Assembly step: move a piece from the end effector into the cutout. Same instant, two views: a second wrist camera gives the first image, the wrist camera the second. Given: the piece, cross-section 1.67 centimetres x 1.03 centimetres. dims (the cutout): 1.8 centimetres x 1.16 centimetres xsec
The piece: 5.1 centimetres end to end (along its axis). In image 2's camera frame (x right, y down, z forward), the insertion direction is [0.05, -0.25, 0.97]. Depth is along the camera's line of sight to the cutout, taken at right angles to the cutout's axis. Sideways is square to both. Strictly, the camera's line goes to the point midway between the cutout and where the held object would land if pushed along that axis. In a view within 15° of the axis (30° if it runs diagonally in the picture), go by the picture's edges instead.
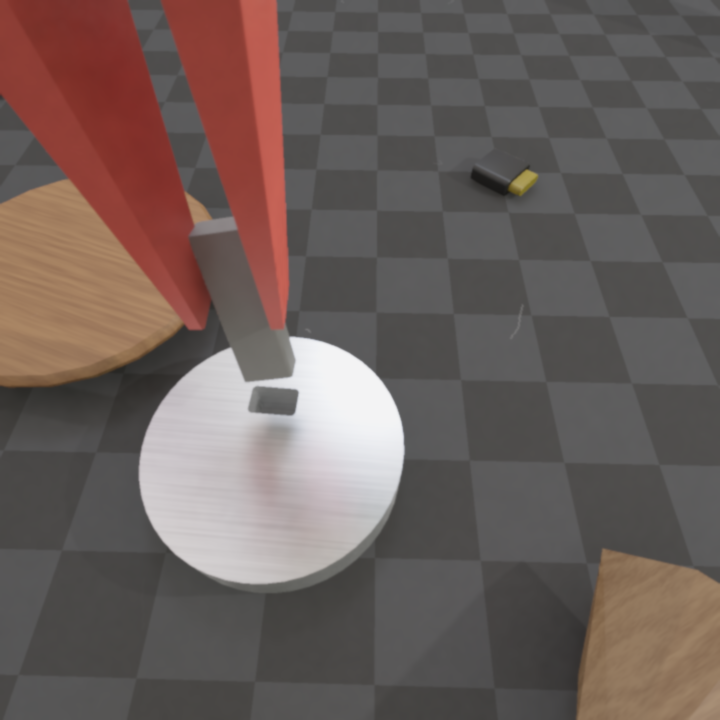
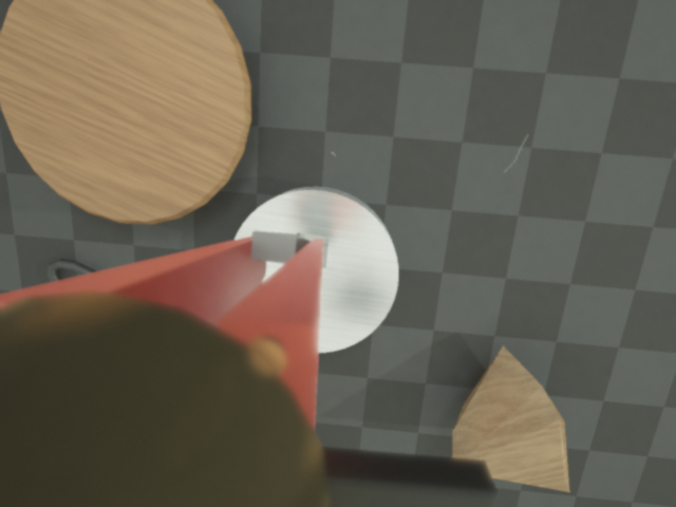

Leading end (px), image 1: (270, 370)
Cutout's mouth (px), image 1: (273, 400)
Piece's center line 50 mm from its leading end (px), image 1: (221, 229)
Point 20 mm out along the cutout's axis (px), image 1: (264, 371)
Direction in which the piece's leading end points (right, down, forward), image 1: [0.15, 0.78, 0.61]
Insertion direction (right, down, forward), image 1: [0.00, 0.55, 0.83]
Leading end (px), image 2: (310, 256)
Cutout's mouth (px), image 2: (310, 245)
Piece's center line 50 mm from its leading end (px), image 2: (274, 246)
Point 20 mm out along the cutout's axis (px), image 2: (306, 255)
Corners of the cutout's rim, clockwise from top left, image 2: (295, 232), (329, 237), (326, 258), (292, 253)
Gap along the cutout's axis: 21 mm
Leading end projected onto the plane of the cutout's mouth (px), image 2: (314, 246)
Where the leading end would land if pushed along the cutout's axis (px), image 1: (279, 400)
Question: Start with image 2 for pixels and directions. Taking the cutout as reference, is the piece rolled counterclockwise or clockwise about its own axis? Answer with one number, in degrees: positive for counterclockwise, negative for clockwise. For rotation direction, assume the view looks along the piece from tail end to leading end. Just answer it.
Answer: 5
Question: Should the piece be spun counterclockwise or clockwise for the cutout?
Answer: Clockwise
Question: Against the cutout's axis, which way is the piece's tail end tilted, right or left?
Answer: Left
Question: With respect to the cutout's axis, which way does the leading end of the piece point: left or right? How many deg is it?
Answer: Right, 15 degrees
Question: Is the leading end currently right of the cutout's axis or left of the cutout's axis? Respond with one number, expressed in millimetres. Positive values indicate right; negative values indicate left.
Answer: 2
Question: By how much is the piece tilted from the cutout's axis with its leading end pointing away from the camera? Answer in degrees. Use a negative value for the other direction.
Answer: 14
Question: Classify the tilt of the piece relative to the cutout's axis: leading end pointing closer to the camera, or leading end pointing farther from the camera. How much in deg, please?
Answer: Farther, 14 degrees
